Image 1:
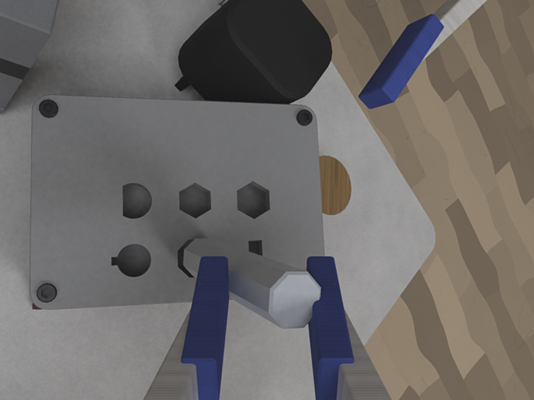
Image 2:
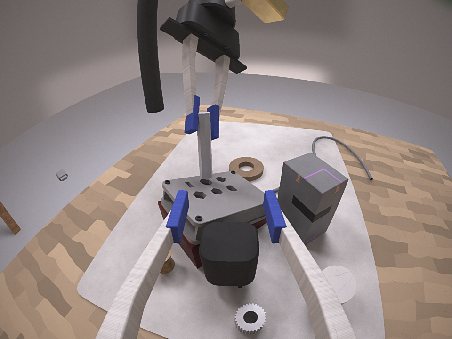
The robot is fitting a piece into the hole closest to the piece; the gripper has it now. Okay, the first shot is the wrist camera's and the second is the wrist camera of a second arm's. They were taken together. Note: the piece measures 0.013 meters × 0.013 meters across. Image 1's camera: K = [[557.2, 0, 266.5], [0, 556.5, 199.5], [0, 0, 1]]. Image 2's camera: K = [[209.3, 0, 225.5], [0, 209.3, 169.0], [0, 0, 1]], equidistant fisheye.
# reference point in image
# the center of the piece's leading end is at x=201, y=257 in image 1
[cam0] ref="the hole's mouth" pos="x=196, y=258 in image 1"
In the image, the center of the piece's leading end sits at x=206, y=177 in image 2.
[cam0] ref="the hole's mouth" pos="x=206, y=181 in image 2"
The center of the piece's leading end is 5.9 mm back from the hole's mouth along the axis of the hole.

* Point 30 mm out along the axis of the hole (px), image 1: x=211, y=253
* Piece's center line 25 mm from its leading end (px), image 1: x=227, y=268
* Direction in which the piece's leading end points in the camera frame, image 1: [-0.41, -0.05, 0.91]
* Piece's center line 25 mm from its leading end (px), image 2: x=205, y=155
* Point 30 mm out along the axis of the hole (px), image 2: x=211, y=157
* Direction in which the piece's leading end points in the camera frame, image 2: [0.02, 0.93, 0.37]
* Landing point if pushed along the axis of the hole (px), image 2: x=205, y=181
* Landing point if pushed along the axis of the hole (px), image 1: x=199, y=257
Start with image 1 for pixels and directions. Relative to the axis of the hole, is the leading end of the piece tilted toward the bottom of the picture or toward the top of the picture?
Up
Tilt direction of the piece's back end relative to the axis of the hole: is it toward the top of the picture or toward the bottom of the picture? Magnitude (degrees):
10° down
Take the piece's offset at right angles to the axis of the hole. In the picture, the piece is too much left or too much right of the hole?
Too much right
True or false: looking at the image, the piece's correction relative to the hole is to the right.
False
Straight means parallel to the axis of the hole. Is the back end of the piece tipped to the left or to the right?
right
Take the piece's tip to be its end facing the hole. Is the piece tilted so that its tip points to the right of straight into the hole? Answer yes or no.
no
